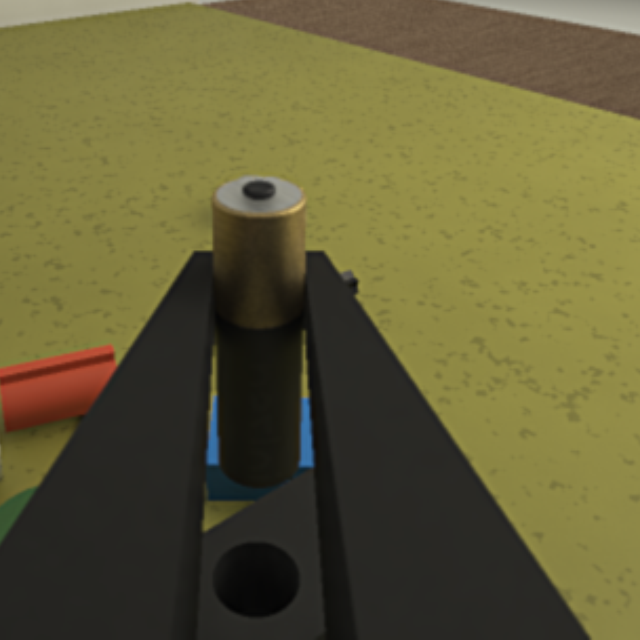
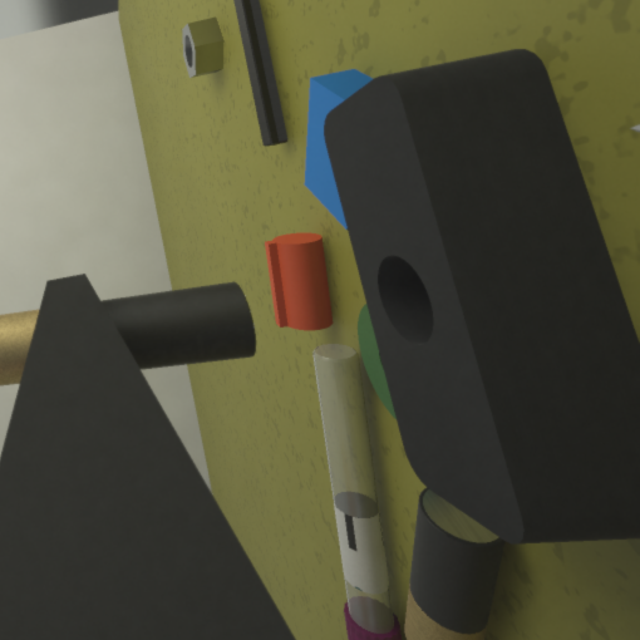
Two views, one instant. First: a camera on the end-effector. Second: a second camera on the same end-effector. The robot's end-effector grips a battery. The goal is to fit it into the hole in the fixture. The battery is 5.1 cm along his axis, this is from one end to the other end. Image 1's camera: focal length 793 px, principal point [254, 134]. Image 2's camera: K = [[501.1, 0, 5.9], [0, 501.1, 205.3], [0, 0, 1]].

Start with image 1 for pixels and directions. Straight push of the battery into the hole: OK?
Yes. It's lined up and straight, so push it straight in.

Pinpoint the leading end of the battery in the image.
[259, 458]

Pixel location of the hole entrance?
[256, 577]

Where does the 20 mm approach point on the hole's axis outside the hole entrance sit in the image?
[256, 492]

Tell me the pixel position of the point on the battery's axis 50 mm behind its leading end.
[259, 193]

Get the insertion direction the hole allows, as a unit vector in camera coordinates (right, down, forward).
[0.00, 0.94, 0.34]

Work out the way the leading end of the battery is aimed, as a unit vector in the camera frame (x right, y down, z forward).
[0.00, 0.94, 0.34]

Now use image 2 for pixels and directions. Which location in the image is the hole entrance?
[403, 299]

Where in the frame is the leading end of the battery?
[244, 318]

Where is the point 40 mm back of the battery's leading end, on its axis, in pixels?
[41, 344]

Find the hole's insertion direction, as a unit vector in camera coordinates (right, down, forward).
[0.97, -0.17, -0.18]

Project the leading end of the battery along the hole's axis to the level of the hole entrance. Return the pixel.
[404, 298]

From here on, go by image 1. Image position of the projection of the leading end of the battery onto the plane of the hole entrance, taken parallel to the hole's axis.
[258, 579]

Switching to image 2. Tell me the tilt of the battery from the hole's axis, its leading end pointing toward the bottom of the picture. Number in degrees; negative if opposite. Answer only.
0
